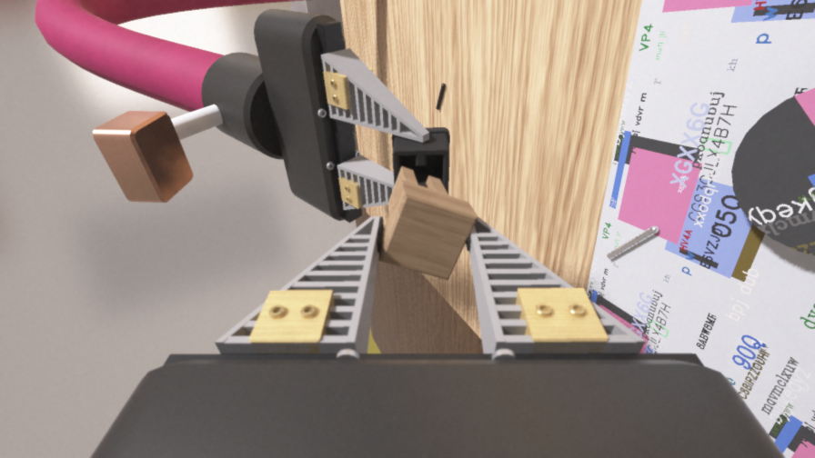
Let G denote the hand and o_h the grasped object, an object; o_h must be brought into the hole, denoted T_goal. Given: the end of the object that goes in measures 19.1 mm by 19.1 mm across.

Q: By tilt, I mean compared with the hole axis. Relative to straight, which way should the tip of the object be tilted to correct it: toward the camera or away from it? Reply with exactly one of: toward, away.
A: toward
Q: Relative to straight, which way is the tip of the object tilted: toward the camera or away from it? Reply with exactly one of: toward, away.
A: away
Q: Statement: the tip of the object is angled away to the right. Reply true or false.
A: false
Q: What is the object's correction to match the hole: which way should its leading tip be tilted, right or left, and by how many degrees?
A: Right, 6 degrees
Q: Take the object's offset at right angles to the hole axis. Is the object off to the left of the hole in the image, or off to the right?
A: It's off to the left.
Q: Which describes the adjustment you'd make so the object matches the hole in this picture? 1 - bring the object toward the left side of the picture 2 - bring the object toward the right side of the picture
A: 2
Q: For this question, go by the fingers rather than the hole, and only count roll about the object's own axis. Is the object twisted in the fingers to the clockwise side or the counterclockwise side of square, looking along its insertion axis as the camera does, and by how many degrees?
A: the clockwise side, 22 degrees
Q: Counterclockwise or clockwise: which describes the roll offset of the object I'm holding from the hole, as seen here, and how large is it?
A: Clockwise, 23°.
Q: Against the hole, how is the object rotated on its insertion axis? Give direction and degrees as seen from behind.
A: Clockwise 23°
